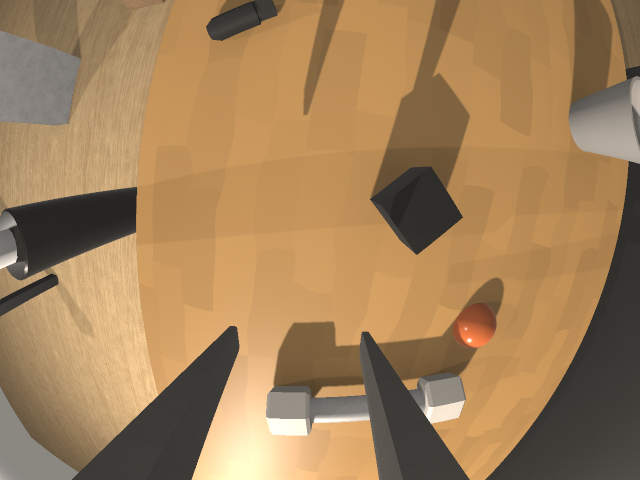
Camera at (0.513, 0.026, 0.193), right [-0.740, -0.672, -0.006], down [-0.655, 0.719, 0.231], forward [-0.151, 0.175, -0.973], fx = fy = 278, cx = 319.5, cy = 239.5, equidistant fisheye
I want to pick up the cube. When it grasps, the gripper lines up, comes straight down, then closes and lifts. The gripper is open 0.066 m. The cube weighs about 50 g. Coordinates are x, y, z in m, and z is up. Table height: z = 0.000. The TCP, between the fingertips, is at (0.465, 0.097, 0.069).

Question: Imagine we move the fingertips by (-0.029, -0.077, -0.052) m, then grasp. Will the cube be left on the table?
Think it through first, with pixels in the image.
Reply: Open fingertips: (364, 246) and (453, 248)
Their height above the table: 0.017 m
Way in: clear.
The fingers overlap it by 0.021 m from their tips.
They meet a corner or a slope.
That's too steep for friction to hold.
Answer: Yes.
